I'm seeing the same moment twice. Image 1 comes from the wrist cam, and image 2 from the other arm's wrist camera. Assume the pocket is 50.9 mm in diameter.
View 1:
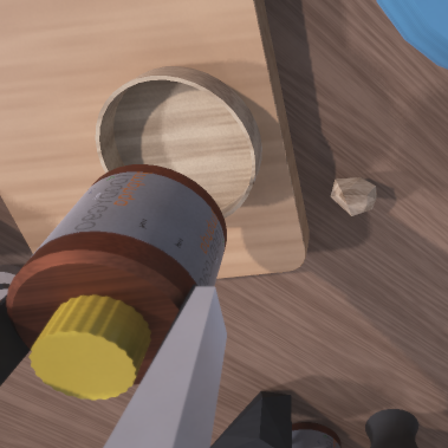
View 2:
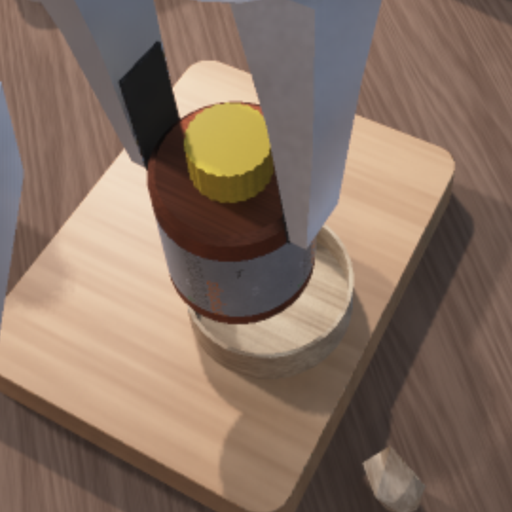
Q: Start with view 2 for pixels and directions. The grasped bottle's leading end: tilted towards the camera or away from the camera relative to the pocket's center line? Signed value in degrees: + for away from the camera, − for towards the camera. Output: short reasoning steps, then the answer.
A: If it were straight, the grasped bottle would be seen about 31° from end-on
It's seen about 27° from end-on
Its tail end leans 31 - 27 = 4° towards the camera, so its leading end points away from the camera
Answer: 4
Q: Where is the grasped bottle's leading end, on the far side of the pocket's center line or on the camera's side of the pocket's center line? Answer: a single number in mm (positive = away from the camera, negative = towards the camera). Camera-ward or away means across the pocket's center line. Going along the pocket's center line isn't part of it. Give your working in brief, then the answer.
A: View 2: leading end at [242, 257], pocket at [268, 277]
View 1: leading end at [158, 224], pocket at [177, 157]
Let g be the gap along the axis, d the offset away from view 2's camera, and s the offset to the right in view 2
s ≈ -7.2 mm
In view 2 it looks 6.3 mm out along the axis: 0.49 g + 0.87 d + 0.02 s = 6.3
In view 1 it looks 8.4 mm across the axis (right is positive): -1.0 d + 0.06 s = 8.4
Solving: g = 28.8 mm, d = -8.8 mm
Answer: -8.8
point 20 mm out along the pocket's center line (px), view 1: [158, 179]
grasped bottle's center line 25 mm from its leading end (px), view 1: [134, 270]
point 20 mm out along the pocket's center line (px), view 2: [265, 244]
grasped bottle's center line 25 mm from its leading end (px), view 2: [237, 214]
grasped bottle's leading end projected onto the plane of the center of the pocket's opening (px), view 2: [248, 305]
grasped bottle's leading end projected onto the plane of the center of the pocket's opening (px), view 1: [185, 188]
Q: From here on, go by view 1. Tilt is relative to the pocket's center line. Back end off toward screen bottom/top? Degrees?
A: Toward screen bottom, 3°
